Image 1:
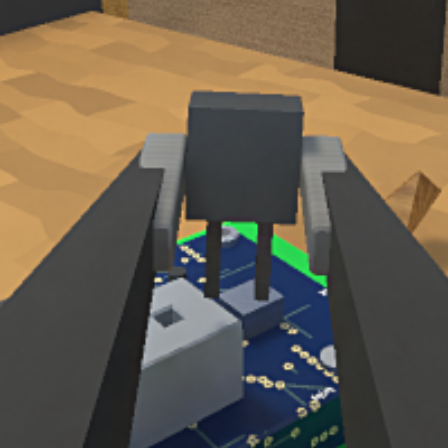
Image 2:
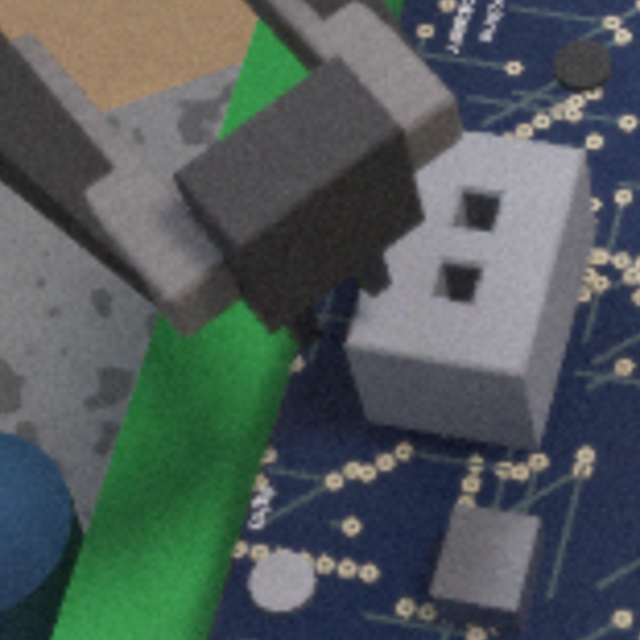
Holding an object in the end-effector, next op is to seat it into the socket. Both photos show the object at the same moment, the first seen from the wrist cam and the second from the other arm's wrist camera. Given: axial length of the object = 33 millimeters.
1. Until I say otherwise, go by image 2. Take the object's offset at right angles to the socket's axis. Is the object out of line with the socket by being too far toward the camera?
Yes
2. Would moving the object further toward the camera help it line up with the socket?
No
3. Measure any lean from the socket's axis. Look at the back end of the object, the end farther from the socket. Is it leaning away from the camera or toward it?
Toward it
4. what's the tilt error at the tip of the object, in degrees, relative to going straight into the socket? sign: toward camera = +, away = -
-7°
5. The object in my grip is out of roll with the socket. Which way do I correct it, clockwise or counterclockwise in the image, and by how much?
Counterclockwise, by 38°.
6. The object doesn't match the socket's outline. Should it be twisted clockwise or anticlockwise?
anticlockwise
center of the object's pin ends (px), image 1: [236, 296]
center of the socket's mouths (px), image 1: [148, 324]
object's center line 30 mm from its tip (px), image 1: [245, 117]
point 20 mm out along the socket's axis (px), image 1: [141, 215]
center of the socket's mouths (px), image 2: [465, 244]
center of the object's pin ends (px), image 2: [340, 308]
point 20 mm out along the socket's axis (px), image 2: [440, 127]
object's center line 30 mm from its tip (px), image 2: [292, 164]
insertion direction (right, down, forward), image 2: [0.08, 0.42, 0.90]
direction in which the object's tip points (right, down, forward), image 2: [0.05, 0.31, 0.95]
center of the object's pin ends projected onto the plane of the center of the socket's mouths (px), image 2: [348, 335]
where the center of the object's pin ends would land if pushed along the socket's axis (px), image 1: [236, 322]
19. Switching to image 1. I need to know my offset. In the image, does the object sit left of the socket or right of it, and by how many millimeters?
Right of it, 14.4 mm
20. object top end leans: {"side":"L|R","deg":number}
{"side":"R","deg":4}
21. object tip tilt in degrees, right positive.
-4
